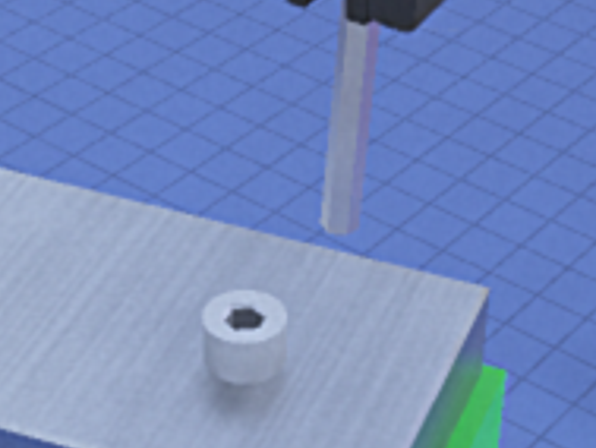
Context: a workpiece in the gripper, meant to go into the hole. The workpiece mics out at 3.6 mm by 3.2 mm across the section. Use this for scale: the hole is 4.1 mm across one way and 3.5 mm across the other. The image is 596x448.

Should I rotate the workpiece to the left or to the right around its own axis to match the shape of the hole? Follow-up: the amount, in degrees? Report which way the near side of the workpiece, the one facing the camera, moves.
Unclear from this view: probably between 4° left and 28° right. A closer look or another angle would help.

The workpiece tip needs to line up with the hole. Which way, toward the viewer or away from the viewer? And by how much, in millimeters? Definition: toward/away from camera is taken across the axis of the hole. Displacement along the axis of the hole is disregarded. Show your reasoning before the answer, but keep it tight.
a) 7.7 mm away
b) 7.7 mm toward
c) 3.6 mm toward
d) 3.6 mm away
Lower end at (339, 228), hole at (244, 316)
Gap along the axis ≈ 13.6 mm
Pushed straight in, it lands at (336, 339)
Its miss has a component of 22.8 px toward the viewer
Scale that way ≈ 6.39 px/mm
Offset = 22.8 / 6.39 = 3.6 mm
Answer: d

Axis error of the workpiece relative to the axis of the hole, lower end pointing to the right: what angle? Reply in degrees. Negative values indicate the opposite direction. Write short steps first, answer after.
Lower end at (339, 228)
10 mm back along its center line: (349, 130)
If it were straight, that would be at (341, 139)
The difference has a component of 7.8 px to the right
At about 11.0 px/mm, that's 7.8 / 11.0 = 0.7 mm
Its top leans asin(0.7 / 10) = 4° that way, so its lower end points to the left
Answer: -4

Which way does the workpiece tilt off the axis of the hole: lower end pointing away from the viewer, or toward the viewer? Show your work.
If it were straight, the workpiece would be seen about 54° from end-on
It's seen about 64° from end-on
Its top leans 64 - 54 = 10° away from the viewer, so its lower end points toward the viewer
Answer: toward

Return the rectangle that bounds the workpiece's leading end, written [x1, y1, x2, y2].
[321, 220, 357, 236]

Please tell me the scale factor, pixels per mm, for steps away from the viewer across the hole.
6.3

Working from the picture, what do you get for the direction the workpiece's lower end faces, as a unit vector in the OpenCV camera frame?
[-0.11, 0.85, 0.51]

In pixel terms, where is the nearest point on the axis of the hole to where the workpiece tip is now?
(242, 205)
